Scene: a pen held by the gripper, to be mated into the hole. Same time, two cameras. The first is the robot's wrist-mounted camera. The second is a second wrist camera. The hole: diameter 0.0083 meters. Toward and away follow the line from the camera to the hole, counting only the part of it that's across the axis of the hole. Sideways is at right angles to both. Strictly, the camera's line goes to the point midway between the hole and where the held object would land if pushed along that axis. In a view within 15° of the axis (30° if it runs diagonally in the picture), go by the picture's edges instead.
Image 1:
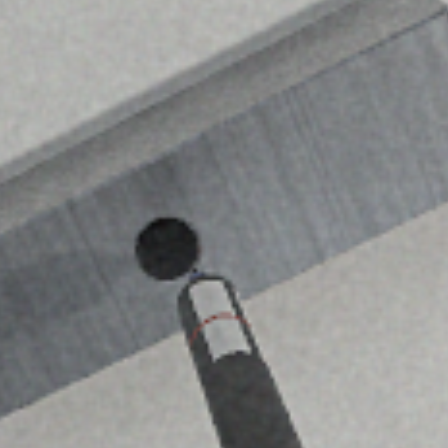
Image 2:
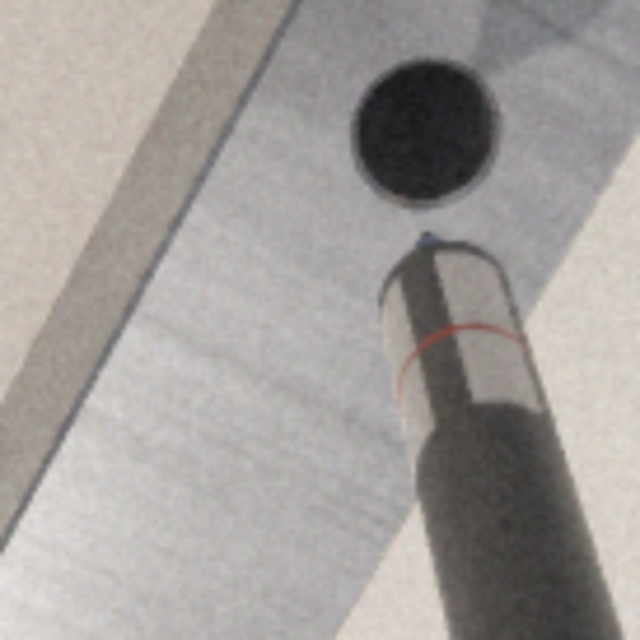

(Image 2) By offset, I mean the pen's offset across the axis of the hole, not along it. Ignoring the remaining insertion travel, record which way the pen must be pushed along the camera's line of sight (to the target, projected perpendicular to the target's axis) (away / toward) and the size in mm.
Toward, 2 mm
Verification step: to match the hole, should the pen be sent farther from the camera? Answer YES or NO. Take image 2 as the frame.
NO
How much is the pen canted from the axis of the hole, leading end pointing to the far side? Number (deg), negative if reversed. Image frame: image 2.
0
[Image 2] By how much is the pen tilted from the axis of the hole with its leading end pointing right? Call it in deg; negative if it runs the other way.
+1
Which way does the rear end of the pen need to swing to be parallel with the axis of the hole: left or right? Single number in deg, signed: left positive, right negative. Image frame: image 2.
-1
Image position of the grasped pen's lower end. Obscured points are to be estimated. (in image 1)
(195, 272)
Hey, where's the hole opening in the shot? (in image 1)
(167, 250)
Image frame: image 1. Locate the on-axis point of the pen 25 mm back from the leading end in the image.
(222, 344)
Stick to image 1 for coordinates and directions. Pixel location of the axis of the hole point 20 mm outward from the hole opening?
(181, 301)
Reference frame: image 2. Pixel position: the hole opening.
(426, 134)
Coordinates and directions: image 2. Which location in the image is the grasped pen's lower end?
(426, 237)
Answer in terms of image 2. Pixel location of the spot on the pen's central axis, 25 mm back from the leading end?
(467, 388)
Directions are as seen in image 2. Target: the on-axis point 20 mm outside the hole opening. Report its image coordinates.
(464, 234)
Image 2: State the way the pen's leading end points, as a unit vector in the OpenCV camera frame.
[-0.02, -0.54, 0.84]
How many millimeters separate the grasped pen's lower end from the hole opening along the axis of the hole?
13 mm
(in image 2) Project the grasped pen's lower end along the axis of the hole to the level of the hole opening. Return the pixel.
(404, 174)
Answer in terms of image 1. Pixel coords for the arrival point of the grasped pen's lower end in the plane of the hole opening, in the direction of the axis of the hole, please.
(185, 241)
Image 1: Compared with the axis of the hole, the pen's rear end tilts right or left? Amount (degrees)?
1 degree right
